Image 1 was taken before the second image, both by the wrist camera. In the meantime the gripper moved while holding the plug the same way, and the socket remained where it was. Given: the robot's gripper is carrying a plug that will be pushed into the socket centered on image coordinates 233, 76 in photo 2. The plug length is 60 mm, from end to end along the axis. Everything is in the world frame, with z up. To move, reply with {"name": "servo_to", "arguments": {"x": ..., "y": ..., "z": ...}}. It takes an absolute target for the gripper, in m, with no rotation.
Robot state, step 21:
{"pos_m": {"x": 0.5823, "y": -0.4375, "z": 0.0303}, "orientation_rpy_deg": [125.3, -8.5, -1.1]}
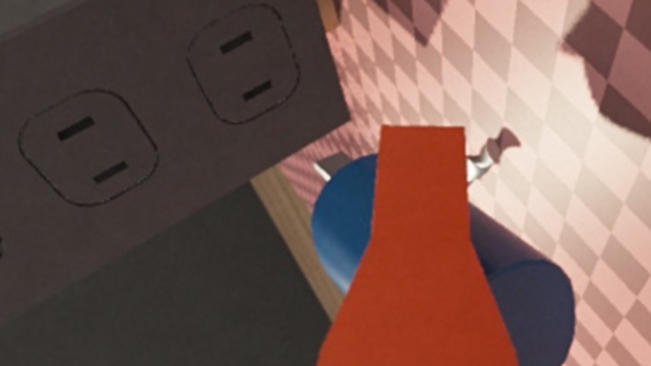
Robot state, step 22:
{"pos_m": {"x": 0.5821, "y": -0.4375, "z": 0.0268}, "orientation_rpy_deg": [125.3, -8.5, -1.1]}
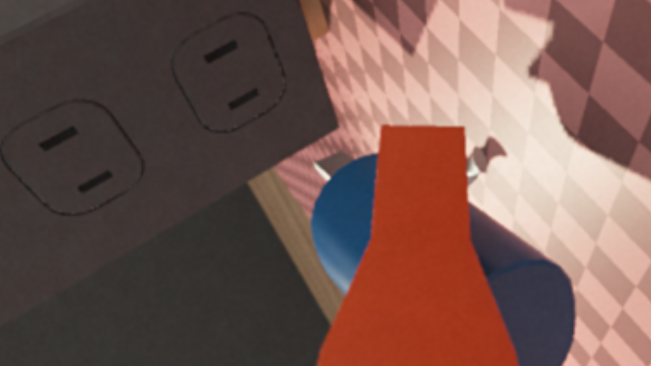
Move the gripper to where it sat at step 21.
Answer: {"name": "servo_to", "arguments": {"x": 0.5823, "y": -0.4375, "z": 0.0303}}
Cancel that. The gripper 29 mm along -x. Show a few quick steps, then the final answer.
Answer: Now at {"x": 0.5821, "y": -0.4375, "z": 0.0268}
Move by {"x": -0.0290, "y": 0.0000, "z": 0.0000}
x: 0.5821 - 0.0290 = 0.5531
y: -0.4375 + 0.0000 = -0.4375
z: 0.0268 + 0.0000 = 0.0268
=> {"name": "servo_to", "arguments": {"x": 0.5531, "y": -0.4375, "z": 0.0268}}
